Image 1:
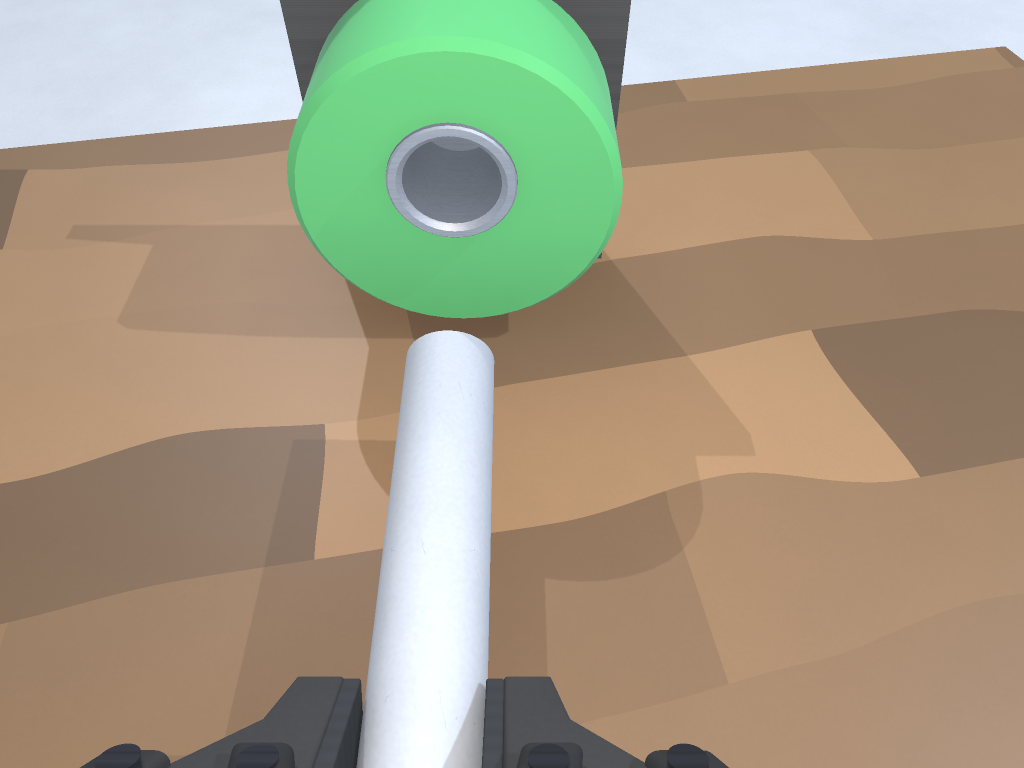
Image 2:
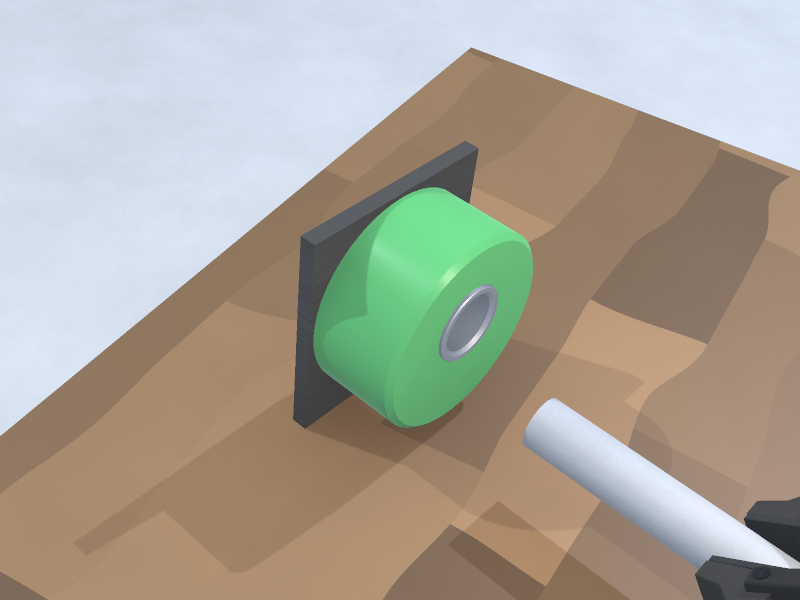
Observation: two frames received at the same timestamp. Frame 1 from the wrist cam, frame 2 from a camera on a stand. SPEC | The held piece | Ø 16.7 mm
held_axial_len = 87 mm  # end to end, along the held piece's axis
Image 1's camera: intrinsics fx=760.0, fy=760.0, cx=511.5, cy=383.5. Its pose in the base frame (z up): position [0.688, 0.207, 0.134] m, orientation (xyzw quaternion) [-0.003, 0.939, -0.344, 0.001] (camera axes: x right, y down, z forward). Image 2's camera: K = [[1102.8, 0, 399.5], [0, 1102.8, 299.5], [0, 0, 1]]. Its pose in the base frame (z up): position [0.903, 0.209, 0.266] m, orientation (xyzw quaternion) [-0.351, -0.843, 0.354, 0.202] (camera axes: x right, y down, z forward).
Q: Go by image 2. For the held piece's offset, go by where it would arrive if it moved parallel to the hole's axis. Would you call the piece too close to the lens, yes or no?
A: No

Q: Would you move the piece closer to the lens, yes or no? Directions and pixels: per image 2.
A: Yes

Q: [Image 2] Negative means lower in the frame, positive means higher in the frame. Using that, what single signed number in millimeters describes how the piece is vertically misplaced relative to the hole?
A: -12.3 mm

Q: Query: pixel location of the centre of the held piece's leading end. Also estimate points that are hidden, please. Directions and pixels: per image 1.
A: [450, 361]

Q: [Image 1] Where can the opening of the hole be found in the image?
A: [451, 186]

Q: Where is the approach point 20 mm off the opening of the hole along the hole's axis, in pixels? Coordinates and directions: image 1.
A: [446, 252]

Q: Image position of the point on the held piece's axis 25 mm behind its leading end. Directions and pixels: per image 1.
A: [442, 470]

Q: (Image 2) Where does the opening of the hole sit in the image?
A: [471, 324]

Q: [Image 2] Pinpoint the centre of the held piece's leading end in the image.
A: [539, 422]

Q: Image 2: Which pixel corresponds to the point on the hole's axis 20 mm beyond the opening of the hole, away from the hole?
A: [524, 360]

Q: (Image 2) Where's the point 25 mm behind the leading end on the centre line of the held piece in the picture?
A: [610, 470]

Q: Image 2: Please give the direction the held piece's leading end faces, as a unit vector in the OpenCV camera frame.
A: [-0.74, -0.50, 0.45]

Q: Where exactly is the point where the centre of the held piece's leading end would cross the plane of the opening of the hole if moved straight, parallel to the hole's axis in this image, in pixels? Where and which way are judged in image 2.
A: [463, 368]

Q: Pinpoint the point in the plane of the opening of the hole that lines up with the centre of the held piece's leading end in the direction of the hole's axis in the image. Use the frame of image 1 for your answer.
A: [457, 259]

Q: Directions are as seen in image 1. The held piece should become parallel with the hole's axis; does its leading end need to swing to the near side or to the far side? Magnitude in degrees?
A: 0.0°
